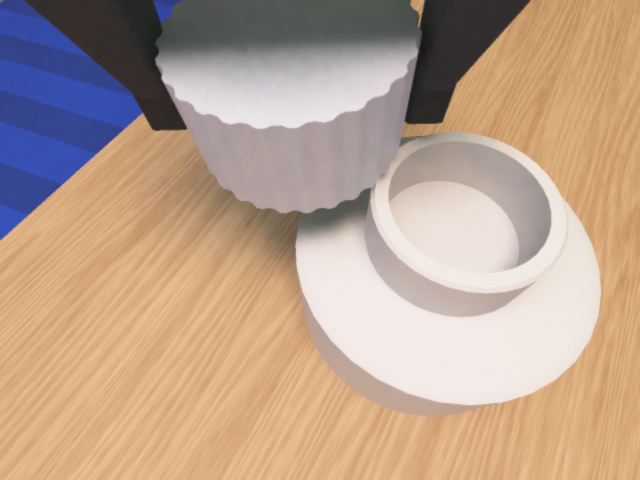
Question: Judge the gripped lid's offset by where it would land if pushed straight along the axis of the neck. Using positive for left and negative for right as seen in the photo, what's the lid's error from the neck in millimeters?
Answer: +45.7 mm
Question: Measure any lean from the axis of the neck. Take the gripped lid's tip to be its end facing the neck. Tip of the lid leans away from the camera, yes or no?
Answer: Yes
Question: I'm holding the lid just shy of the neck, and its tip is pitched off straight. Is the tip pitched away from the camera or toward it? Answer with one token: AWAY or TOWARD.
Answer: AWAY
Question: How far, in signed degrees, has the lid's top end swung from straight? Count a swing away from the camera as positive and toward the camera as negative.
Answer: -3°
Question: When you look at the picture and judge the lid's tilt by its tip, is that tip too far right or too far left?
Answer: The tip is too far right.
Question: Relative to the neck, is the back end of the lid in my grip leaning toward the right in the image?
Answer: No
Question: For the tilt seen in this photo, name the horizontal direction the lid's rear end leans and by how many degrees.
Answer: Left, 2°
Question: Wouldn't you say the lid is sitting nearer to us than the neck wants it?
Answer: No
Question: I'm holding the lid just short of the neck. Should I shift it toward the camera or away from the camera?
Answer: I should shift it toward the camera.
